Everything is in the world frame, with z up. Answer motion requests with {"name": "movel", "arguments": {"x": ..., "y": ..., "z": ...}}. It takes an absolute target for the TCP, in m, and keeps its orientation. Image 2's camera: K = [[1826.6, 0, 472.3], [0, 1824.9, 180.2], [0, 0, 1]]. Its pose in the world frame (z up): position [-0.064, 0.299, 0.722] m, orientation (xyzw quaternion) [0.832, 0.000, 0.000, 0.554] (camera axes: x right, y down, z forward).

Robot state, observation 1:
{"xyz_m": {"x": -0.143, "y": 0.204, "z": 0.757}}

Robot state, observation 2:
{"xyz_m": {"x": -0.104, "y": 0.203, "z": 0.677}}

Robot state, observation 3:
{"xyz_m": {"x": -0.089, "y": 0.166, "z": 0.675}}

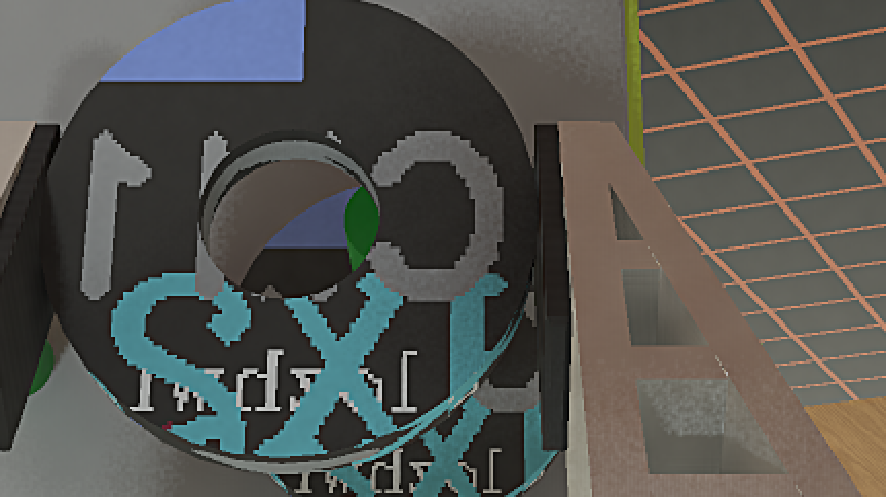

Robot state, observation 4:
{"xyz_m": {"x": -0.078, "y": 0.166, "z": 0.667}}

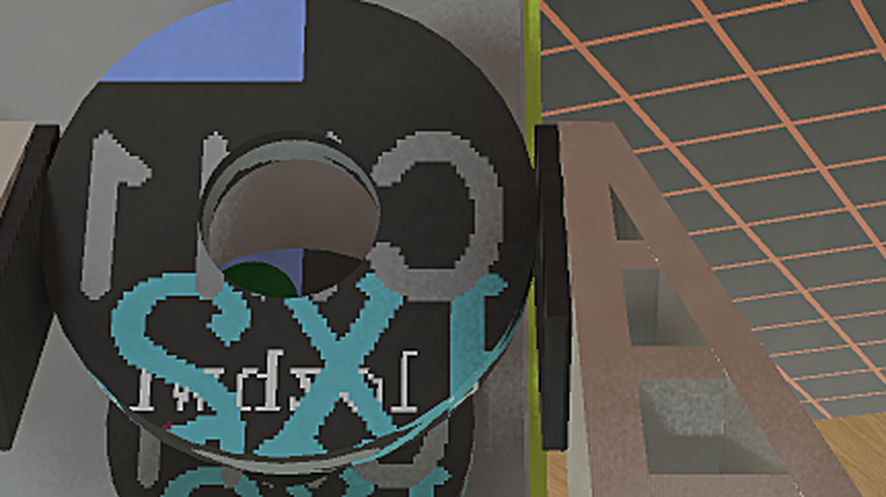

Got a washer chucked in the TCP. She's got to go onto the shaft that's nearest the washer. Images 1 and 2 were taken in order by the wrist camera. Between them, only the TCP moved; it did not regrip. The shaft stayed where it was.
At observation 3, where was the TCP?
{"x": -0.089, "y": 0.166, "z": 0.675}
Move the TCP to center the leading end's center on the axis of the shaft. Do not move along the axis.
{"name": "movel", "arguments": {"x": -0.083, "y": 0.166, "z": 0.669}}
